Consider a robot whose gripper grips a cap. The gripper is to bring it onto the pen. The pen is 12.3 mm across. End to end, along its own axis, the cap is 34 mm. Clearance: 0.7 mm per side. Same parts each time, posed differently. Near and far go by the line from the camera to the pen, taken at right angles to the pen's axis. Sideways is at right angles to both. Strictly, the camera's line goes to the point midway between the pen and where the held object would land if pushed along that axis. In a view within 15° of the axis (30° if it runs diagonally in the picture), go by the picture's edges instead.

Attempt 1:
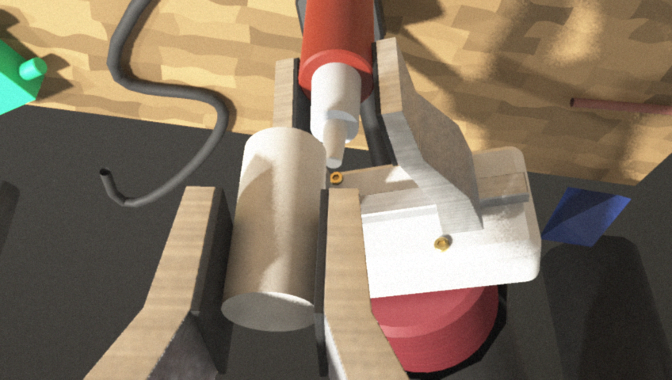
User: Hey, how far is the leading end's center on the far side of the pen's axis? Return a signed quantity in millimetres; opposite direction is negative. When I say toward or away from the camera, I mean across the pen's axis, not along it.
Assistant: -9
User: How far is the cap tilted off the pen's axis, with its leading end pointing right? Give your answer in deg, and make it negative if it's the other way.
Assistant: 0
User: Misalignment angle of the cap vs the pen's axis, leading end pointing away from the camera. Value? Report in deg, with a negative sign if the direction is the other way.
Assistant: -5
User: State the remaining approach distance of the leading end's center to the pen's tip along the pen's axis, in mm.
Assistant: 7 mm

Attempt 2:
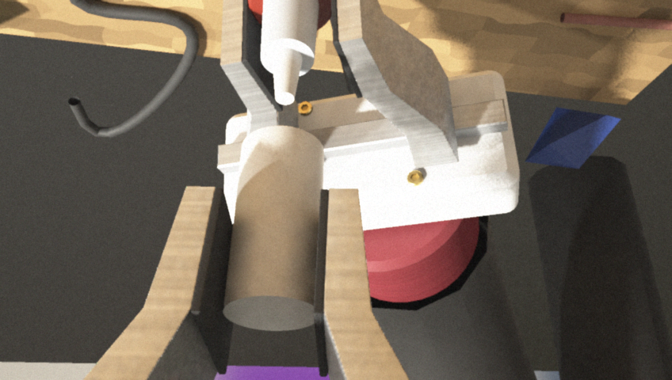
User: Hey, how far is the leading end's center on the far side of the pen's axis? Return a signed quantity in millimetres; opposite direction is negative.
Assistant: +5
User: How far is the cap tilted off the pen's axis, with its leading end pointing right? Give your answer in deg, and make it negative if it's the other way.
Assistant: 0
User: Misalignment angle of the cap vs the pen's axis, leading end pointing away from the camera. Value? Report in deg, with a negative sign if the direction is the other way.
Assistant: 0
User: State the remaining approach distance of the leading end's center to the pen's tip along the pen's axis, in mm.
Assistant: 9 mm

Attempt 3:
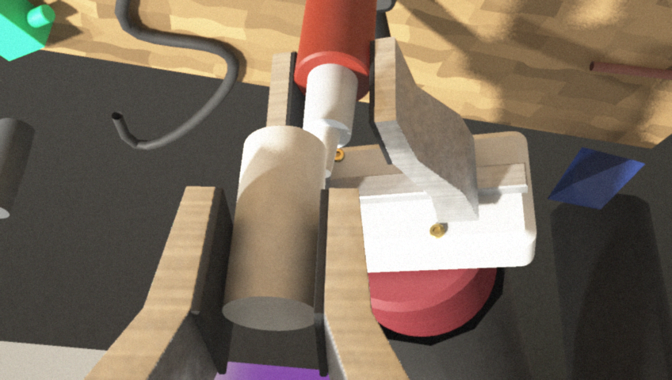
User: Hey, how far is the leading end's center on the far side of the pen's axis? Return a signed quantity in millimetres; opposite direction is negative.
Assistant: -13
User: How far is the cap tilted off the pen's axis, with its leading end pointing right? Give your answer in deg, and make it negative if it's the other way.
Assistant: -3
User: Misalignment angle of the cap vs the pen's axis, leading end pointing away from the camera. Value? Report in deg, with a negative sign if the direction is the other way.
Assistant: 0
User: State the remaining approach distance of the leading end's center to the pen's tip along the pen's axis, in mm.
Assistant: 4 mm

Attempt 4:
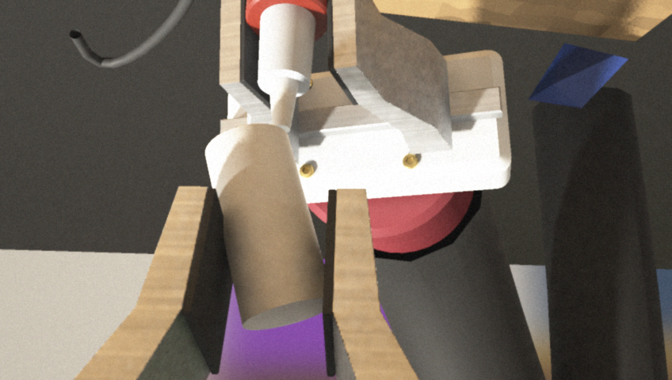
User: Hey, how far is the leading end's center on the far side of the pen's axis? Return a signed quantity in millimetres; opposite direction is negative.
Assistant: -6
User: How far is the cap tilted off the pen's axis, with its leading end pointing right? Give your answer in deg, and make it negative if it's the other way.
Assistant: -17
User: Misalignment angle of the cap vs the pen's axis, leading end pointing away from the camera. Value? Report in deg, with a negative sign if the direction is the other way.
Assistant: +4
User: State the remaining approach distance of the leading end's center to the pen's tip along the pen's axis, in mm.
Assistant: 7 mm

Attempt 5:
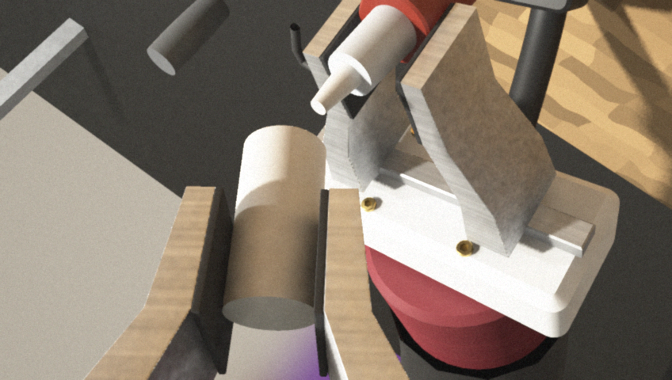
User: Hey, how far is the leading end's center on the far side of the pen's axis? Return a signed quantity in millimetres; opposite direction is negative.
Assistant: +1
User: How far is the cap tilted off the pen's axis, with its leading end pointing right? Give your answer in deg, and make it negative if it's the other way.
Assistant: -30
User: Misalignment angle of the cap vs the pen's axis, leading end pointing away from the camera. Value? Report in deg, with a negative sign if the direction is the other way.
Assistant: +19
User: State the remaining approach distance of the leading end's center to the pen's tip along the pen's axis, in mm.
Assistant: 11 mm

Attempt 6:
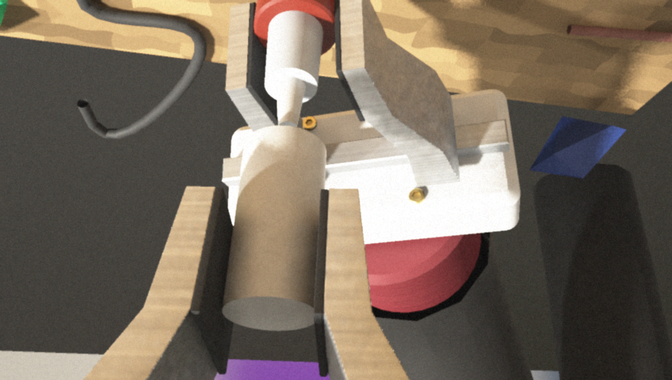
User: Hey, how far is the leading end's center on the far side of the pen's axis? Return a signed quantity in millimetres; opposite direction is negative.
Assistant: 0
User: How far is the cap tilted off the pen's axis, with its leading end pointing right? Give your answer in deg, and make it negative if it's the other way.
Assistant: 0
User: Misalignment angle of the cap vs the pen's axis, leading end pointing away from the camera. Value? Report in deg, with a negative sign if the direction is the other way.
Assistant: 0
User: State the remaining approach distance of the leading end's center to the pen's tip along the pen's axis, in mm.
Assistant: 6 mm

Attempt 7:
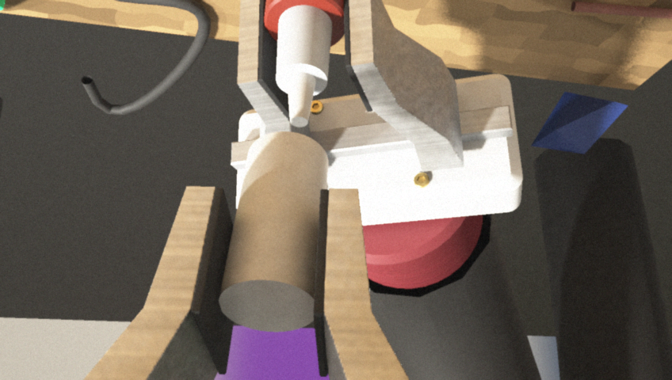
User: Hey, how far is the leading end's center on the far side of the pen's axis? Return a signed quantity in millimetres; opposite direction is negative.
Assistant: 0
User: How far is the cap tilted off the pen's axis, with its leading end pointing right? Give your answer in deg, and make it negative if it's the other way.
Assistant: +2
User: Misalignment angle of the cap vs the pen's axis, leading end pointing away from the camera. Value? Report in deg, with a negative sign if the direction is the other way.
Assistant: +13
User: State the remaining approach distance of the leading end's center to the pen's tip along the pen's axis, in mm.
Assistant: 9 mm
